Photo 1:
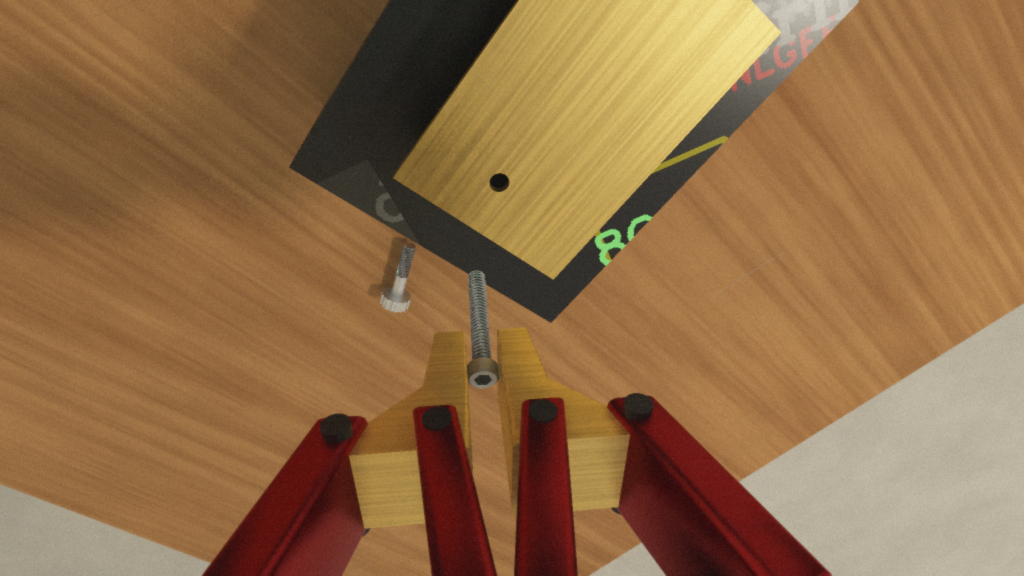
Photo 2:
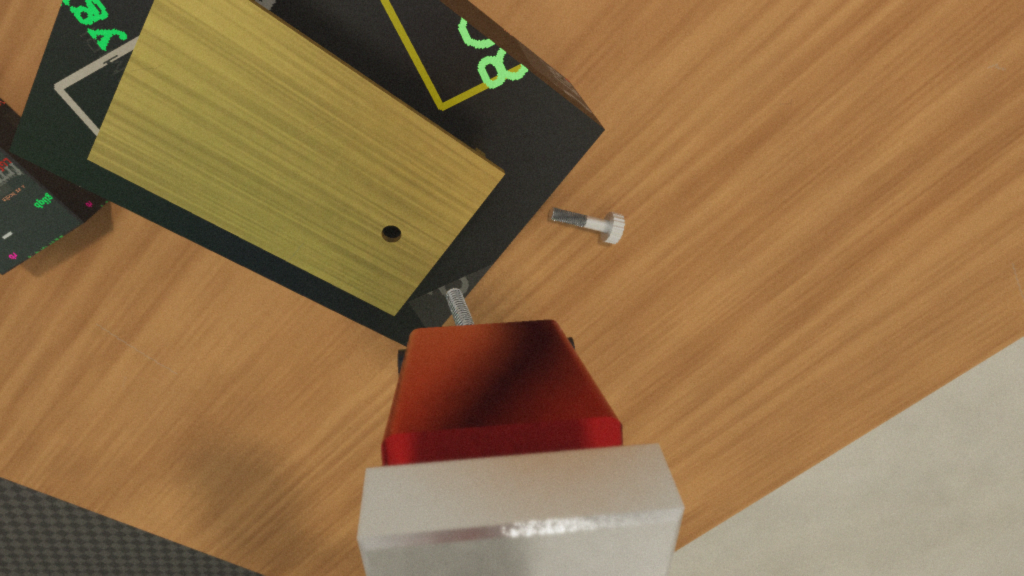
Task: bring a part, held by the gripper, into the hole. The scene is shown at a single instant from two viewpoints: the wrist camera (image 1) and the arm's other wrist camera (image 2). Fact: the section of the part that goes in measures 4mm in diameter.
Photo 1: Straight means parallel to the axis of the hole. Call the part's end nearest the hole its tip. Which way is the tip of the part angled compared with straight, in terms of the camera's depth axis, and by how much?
Toward the camera, 10°
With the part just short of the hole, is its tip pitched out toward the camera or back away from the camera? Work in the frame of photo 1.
Out toward the camera
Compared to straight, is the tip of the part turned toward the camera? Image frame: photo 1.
Yes
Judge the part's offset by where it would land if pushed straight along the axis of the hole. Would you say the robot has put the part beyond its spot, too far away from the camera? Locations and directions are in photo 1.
Yes
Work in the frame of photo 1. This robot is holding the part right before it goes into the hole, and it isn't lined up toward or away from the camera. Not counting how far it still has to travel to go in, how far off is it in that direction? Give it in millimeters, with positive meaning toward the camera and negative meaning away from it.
-14.0 mm
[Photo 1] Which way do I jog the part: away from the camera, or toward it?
toward
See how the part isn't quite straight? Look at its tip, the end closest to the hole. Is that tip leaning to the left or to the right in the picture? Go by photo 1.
Right
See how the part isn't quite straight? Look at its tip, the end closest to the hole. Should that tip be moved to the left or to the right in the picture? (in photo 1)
Left
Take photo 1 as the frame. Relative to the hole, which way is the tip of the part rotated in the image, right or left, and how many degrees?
Right, 2 degrees
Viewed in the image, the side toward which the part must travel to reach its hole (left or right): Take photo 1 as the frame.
Right
